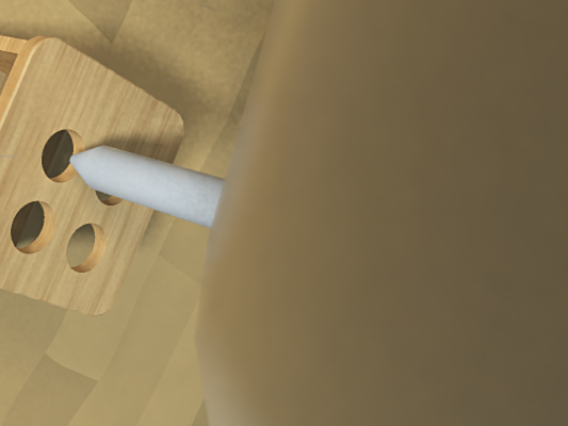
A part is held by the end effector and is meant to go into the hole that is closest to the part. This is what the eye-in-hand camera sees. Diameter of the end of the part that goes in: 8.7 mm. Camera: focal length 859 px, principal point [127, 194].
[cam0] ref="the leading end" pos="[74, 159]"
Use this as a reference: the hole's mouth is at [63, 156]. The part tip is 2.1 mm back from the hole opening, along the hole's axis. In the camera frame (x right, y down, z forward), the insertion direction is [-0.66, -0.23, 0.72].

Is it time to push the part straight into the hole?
No. Swing the part's tail end 3° nearer to the camera, pivoting on its leading end. Shift the part 0.001 m nearer to the camera. Then push it straight in.
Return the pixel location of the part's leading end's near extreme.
[70, 158]
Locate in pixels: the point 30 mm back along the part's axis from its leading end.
[187, 194]
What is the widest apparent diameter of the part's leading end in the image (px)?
11 px
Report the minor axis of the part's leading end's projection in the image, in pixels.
8 px
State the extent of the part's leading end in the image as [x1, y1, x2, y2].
[69, 154, 78, 164]
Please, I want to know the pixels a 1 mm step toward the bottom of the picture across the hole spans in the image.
5.1
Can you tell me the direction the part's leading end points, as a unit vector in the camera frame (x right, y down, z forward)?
[-0.70, -0.23, 0.68]
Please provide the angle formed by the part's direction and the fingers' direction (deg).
57°
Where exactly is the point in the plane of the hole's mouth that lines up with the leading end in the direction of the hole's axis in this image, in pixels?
[67, 157]
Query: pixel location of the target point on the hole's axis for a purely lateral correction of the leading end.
[70, 158]
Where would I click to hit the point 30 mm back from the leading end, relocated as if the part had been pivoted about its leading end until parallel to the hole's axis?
[181, 195]
